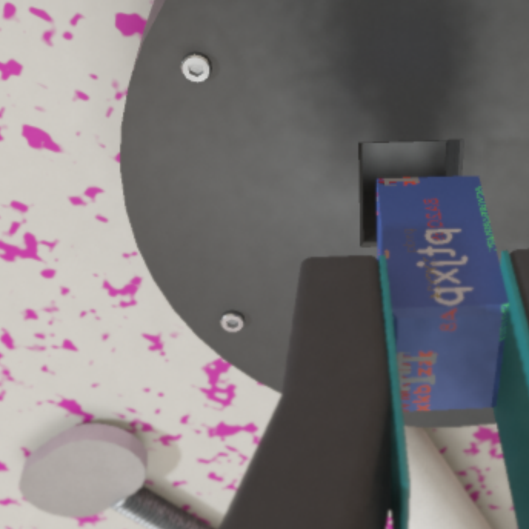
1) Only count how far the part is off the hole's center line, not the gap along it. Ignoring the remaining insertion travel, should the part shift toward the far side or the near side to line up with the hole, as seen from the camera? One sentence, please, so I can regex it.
It should shift toward the far side.
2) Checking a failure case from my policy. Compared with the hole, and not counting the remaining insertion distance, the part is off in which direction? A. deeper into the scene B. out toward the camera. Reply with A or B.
B
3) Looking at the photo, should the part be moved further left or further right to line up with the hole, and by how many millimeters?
Further left, 1.5 mm
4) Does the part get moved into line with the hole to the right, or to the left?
left
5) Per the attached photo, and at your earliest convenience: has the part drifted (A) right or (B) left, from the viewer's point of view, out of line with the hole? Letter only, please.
A
